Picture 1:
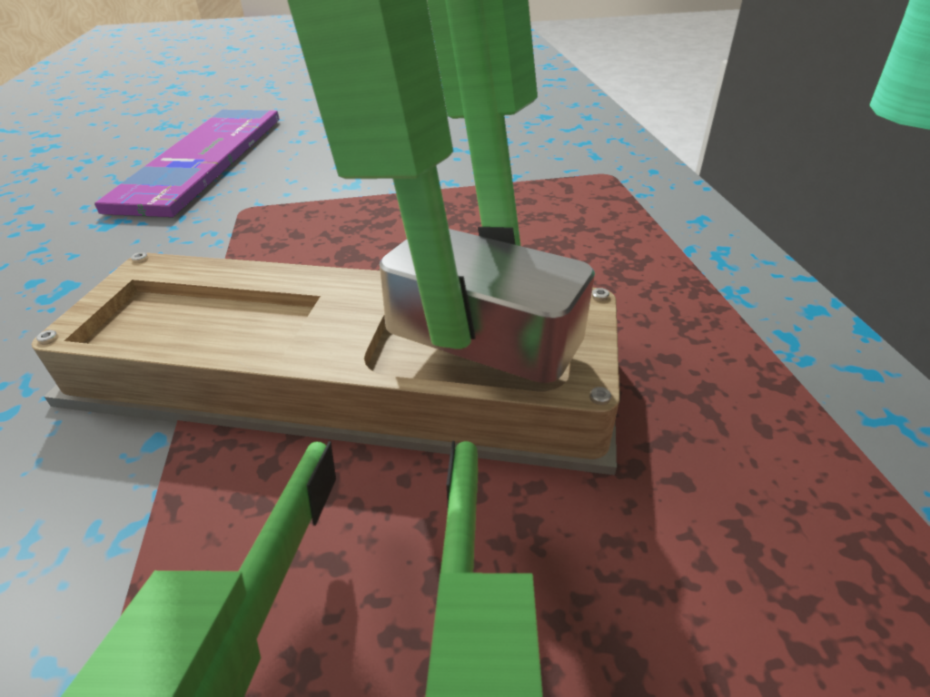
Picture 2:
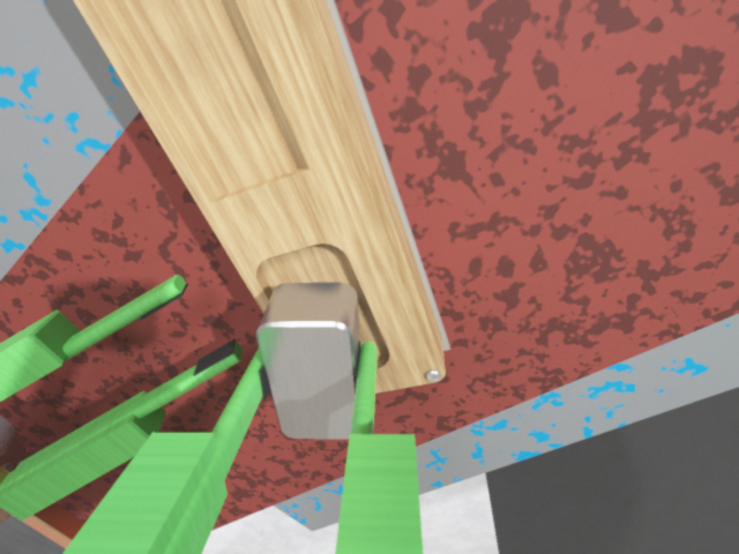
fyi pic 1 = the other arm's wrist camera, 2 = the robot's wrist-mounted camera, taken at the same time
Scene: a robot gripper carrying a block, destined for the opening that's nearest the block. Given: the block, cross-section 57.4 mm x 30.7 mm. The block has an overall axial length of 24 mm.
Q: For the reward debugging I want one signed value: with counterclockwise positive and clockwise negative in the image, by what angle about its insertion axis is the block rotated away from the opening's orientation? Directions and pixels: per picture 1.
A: -17°
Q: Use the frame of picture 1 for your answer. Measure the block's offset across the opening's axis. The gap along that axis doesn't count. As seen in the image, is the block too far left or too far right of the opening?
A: Too far right
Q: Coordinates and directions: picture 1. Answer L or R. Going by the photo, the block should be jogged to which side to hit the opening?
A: L
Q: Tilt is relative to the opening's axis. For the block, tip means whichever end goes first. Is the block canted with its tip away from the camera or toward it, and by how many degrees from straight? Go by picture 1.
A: Tip toward the camera, 2°
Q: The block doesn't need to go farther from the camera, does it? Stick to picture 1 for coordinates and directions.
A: Yes, it does.
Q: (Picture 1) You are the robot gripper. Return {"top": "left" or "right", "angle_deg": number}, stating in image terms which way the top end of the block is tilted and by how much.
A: {"top": "right", "angle_deg": 2}
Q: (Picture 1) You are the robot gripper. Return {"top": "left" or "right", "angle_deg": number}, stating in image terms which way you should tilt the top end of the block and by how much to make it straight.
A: {"top": "left", "angle_deg": 2}
